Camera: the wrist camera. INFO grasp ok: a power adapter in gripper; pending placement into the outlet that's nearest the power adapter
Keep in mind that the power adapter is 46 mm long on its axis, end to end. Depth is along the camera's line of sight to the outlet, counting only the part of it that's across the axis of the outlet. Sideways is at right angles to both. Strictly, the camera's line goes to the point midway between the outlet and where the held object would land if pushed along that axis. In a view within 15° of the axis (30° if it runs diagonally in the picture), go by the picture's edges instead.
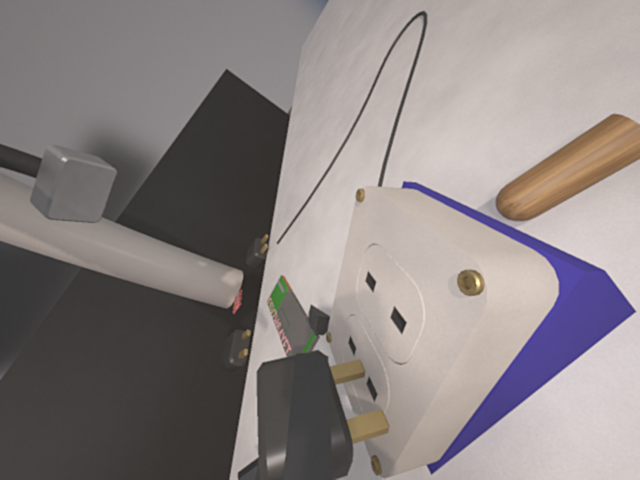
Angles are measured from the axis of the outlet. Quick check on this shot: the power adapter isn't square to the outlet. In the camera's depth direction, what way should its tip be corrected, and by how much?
Away from the camera, 8°
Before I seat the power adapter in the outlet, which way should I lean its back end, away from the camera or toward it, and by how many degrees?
Toward the camera, by 8 degrees.
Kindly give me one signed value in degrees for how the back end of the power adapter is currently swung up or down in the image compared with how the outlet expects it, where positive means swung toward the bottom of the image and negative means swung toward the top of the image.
+3°
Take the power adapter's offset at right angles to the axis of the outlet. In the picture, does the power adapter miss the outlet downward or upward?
It misses downward in the picture.
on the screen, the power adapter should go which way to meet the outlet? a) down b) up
b
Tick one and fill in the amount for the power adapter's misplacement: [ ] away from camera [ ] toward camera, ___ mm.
Toward camera, 7.9 mm
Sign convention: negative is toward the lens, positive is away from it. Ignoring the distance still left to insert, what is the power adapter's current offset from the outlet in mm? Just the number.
-7.9
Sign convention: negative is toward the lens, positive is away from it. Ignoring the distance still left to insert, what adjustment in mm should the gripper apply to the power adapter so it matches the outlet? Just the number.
7.9
